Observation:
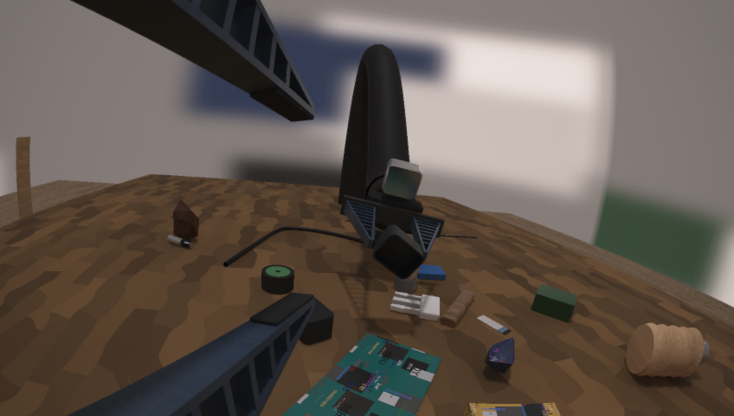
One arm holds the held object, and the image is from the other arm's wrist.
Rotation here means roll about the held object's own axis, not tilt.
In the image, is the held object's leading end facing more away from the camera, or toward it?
toward
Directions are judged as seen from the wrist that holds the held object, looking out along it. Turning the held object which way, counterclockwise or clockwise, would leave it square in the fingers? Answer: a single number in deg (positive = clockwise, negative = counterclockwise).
26
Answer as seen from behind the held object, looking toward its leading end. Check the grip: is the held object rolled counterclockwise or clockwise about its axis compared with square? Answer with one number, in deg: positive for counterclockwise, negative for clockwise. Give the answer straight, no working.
26
